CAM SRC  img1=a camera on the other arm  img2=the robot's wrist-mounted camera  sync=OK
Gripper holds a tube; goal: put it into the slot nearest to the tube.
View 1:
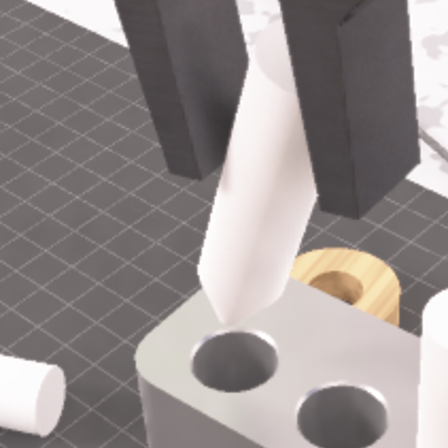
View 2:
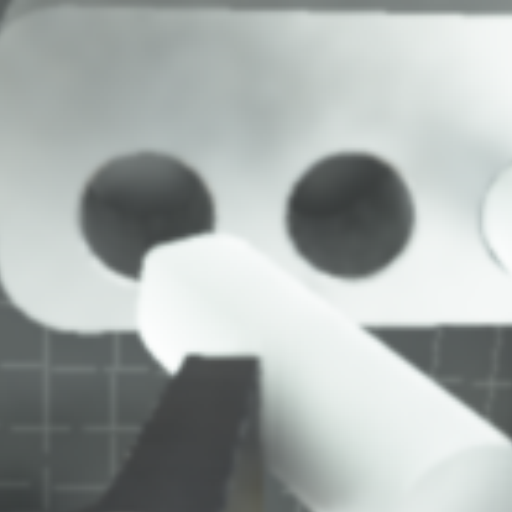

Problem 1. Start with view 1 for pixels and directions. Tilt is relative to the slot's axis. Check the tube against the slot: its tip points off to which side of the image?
Left
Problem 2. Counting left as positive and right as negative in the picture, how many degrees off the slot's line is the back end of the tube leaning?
-12°
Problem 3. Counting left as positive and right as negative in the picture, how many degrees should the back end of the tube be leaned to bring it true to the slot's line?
12°
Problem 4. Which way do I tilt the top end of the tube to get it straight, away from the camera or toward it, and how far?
Away from the camera, 15 degrees
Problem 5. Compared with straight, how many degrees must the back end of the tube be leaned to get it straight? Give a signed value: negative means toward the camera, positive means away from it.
+15°
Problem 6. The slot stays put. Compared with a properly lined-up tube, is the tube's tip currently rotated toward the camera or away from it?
The tip is rotated 15° away from the camera.
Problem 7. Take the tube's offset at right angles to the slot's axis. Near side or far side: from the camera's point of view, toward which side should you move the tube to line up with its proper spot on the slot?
Far side
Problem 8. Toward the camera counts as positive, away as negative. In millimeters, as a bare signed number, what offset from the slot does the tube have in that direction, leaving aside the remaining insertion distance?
1.8
